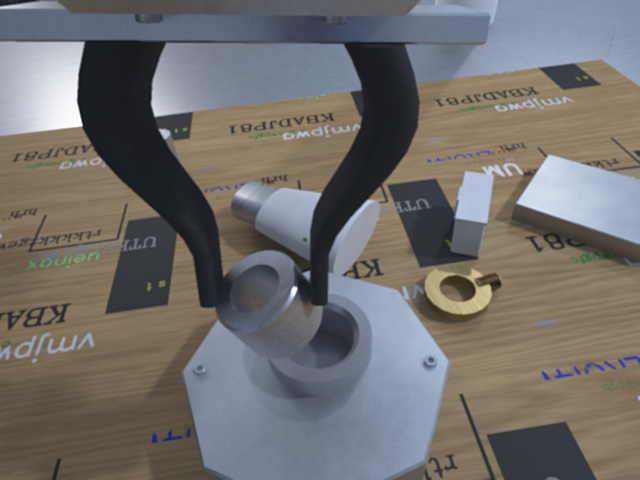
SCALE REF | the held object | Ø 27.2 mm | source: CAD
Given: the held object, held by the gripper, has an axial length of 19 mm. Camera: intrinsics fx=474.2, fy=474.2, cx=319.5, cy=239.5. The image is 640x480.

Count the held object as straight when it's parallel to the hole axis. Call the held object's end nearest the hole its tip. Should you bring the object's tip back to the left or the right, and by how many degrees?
The left, 19°

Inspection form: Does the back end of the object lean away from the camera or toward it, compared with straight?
The back end leans 5° toward the camera.

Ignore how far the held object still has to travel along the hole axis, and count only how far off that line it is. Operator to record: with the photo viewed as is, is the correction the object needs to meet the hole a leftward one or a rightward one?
Rightward

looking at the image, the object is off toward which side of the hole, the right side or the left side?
the left side

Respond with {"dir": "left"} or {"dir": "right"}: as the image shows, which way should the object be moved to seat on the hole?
{"dir": "right"}

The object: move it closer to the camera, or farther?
Farther
